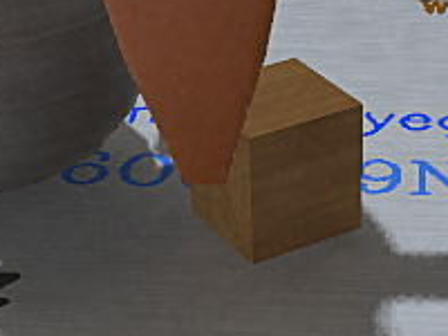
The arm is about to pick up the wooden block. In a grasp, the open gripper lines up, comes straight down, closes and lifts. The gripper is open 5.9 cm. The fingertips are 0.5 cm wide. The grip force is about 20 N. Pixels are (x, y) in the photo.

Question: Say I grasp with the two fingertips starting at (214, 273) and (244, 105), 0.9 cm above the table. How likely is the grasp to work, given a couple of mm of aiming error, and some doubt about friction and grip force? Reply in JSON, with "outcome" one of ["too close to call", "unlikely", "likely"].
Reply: {"outcome": "too close to call"}
